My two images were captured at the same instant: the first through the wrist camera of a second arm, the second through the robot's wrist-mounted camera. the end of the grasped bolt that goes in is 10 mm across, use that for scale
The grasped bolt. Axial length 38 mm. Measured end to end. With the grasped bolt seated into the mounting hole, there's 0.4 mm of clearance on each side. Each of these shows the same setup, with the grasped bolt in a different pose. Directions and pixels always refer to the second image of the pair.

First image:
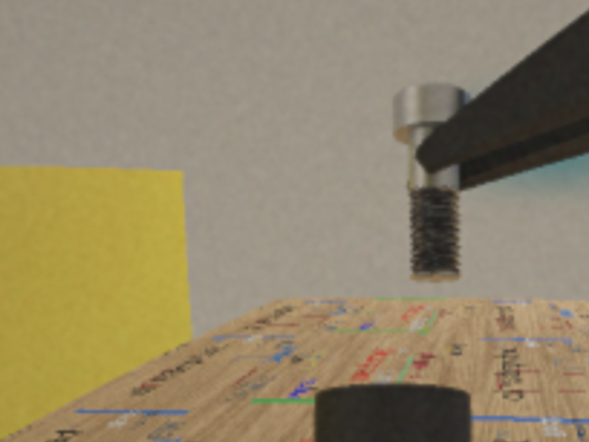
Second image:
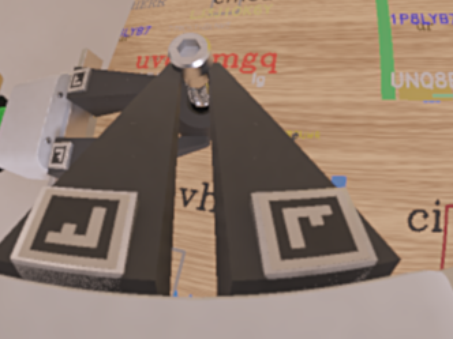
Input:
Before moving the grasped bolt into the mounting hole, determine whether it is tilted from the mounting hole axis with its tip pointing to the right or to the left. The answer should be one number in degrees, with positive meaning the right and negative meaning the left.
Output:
9
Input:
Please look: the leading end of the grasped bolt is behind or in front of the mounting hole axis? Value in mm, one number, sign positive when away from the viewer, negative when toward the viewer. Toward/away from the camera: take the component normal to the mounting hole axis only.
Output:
-8.2

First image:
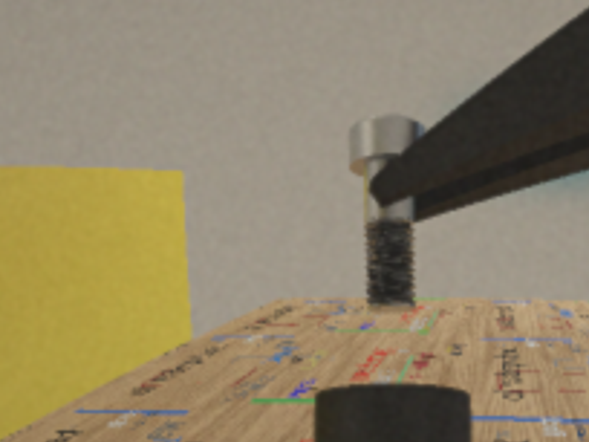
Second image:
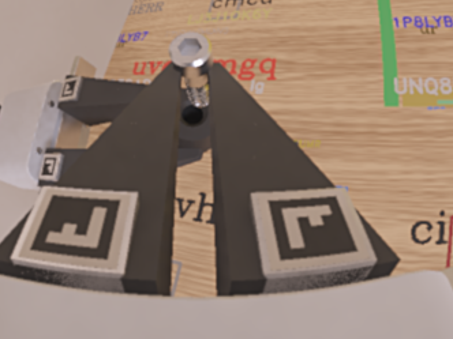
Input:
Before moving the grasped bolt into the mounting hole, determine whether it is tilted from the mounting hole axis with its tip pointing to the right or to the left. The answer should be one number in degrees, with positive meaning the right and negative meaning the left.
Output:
7
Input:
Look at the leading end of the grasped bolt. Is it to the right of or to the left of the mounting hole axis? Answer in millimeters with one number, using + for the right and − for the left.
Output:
3.5

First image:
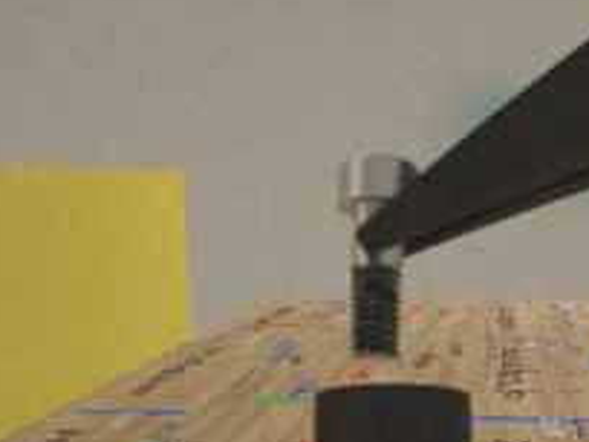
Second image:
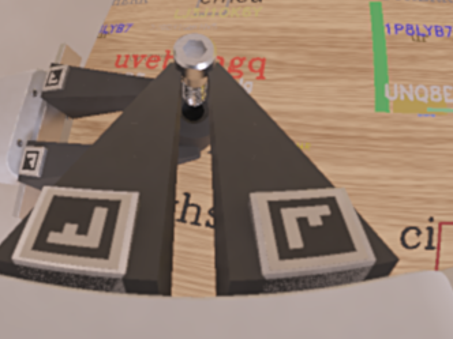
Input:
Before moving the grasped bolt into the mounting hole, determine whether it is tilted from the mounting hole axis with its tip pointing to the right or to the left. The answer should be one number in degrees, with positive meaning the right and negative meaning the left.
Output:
6
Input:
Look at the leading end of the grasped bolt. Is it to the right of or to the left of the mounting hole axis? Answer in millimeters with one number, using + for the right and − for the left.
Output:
-0.9
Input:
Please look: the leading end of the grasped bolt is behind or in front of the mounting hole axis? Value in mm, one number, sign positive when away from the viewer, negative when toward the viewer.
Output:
3.1

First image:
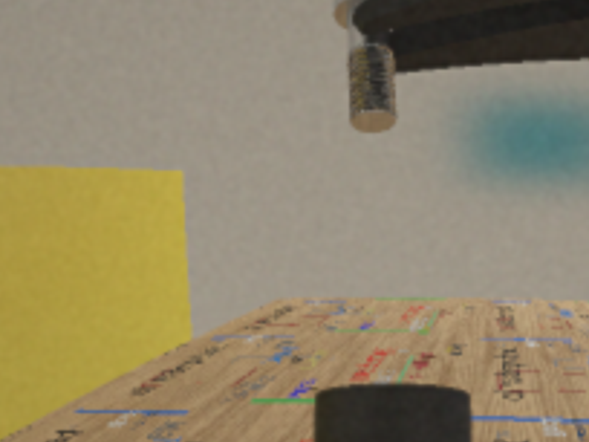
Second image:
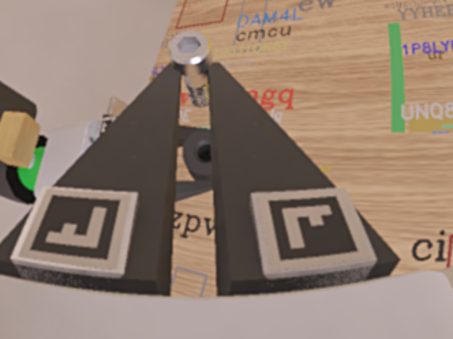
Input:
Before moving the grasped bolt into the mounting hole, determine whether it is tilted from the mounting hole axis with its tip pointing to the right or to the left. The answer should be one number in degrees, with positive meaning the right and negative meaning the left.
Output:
1
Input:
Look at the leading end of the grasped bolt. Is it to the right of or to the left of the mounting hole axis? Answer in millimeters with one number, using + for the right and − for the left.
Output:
3.6
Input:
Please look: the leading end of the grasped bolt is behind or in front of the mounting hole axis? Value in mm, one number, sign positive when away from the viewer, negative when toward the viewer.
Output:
3.0

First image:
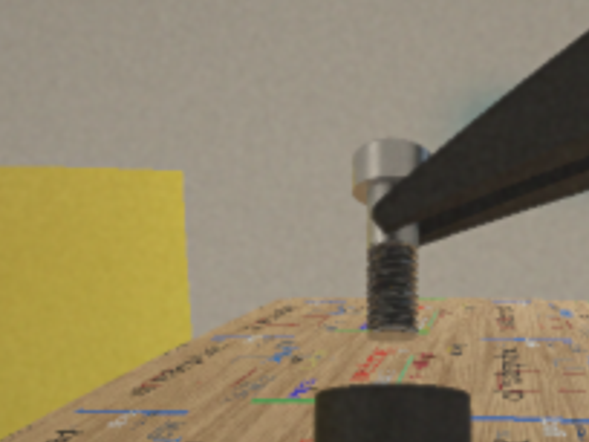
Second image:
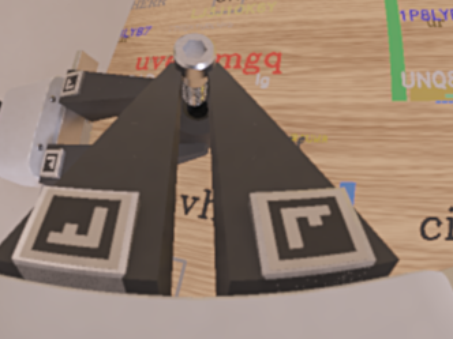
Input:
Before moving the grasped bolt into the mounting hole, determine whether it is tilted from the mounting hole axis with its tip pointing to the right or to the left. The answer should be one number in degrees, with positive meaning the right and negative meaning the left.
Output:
0
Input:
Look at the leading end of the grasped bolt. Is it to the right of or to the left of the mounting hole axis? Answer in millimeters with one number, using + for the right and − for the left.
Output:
-1.6
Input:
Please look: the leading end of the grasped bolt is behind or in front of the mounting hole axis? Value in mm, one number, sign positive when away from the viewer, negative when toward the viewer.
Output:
0.2

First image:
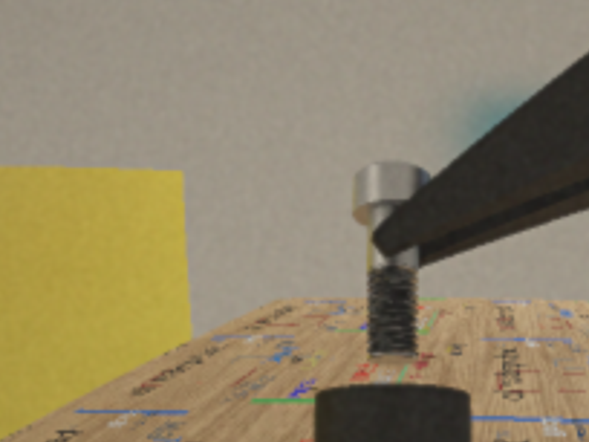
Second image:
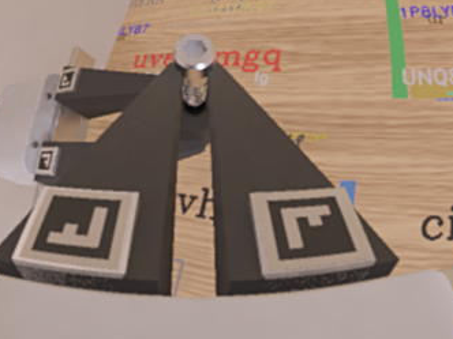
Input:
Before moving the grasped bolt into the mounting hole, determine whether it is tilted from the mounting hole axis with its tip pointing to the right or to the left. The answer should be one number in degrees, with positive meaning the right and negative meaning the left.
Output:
0
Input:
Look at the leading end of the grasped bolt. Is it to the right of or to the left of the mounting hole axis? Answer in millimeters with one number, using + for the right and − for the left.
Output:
0.0
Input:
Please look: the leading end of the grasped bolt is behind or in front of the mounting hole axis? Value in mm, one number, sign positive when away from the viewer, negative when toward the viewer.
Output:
0.0
